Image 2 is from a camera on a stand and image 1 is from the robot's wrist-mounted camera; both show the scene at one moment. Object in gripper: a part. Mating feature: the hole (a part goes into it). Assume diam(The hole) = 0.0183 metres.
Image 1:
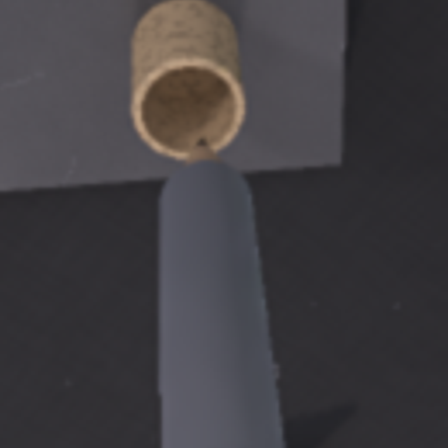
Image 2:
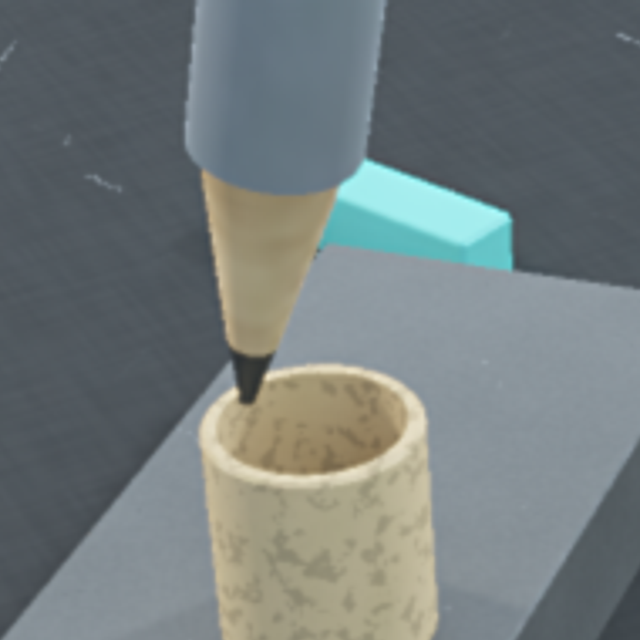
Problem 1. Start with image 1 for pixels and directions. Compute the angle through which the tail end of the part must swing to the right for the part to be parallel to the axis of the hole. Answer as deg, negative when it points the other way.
0
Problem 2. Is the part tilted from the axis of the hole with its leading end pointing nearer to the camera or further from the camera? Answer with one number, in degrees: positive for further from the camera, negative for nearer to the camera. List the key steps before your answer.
If it were straight, the part would be seen about 33° from end-on
It's seen about 22° from end-on
Its tail end leans 33 - 22 = 11° nearer to the camera, so its leading end points further from the camera
Answer: 11
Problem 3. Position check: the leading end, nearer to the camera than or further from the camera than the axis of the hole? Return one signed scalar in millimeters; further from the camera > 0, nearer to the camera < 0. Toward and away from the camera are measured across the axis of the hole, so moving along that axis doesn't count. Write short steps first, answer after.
Image 1: leading end at (201, 143), hole at (188, 110)
Image 2: leading end at (246, 401), hole at (312, 422)
Let g be the gap along the axis, d the offset away from image 1's camera, and s the offset to the right in image 1
s ≈ 2.0 mm
In image 1 it looks 6.1 mm out along the axis: 0.52 g + 0.85 d - 0.01 s = 6.1
In image 2 it looks 2.5 mm out along the axis: 0.85 g + 0.23 d - 0.48 s = 2.5
Solving: g = 2.5 mm, d = 5.6 mm
Answer: 5.6
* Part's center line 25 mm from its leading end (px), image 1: (205, 197)
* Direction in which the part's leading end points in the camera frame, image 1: [0.01, -0.59, 0.80]
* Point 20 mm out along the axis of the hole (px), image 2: (296, 233)
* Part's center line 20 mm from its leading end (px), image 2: (266, 219)
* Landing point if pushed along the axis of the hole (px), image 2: (249, 424)
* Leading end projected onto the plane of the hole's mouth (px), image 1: (201, 135)
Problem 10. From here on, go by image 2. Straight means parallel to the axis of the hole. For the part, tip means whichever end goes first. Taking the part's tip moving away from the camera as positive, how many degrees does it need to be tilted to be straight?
-5°
